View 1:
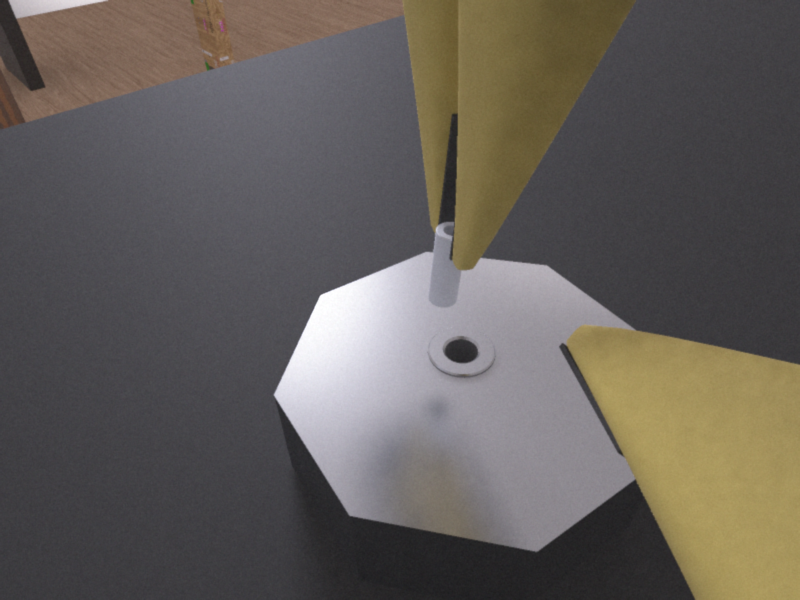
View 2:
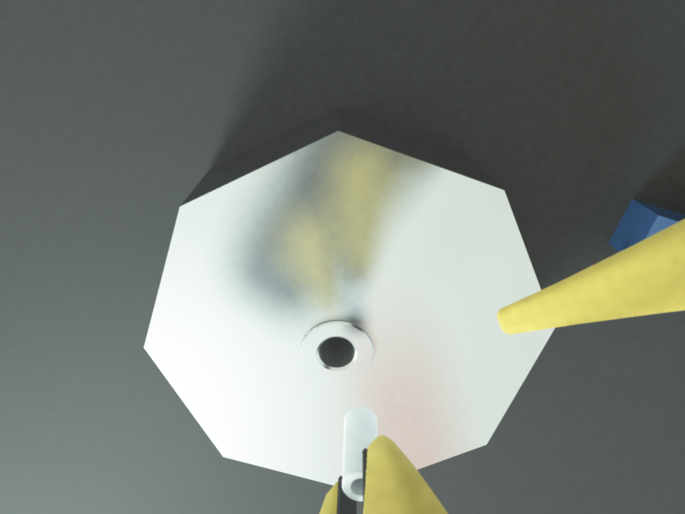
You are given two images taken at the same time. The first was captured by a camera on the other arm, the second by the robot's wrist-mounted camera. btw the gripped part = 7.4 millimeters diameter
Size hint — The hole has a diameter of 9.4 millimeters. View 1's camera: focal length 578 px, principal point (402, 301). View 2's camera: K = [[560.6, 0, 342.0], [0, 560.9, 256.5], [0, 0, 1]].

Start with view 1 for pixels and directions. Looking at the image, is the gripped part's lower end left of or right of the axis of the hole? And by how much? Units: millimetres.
left, 6 mm
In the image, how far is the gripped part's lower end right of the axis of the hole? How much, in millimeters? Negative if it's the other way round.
-6
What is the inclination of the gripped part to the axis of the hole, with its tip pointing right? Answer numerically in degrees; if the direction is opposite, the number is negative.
-4.3
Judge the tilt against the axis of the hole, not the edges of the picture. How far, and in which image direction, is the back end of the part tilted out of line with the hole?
4.3° to the right
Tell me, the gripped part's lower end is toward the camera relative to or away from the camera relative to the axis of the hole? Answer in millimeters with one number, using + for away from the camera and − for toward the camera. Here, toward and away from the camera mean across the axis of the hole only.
-3
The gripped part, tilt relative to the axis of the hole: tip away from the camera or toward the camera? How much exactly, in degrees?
away, 0.1 degrees
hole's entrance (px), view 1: (461, 349)
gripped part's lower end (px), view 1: (442, 297)
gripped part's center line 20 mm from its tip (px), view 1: (451, 233)
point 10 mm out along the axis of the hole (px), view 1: (463, 324)
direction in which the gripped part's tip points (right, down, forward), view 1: [-0.06, 0.74, 0.67]
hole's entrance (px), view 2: (336, 353)
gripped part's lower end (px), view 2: (360, 420)
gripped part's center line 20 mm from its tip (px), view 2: (361, 483)
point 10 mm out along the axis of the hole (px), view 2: (336, 376)
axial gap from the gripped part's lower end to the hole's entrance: 21 mm
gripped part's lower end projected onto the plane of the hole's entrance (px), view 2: (357, 365)
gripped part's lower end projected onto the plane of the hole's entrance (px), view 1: (439, 354)
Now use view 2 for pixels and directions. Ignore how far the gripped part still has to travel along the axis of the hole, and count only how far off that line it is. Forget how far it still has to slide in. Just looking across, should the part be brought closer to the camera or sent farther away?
closer
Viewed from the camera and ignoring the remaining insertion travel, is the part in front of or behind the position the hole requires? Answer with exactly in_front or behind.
behind
